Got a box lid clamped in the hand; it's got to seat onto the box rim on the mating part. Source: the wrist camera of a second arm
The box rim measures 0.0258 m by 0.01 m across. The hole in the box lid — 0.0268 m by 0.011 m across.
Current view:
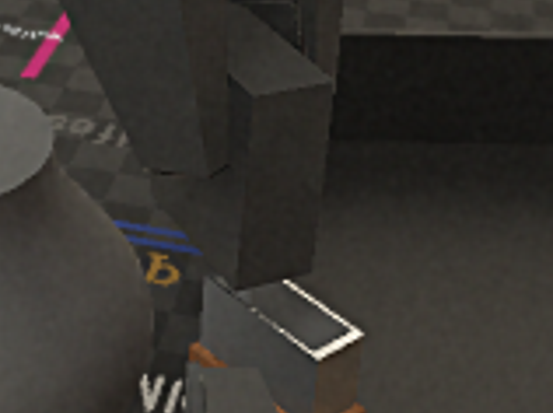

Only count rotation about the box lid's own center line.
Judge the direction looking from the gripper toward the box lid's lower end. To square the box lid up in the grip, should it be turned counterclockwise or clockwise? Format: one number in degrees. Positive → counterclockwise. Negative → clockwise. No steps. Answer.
25
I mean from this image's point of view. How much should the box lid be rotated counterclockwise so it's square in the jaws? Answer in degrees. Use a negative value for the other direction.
25
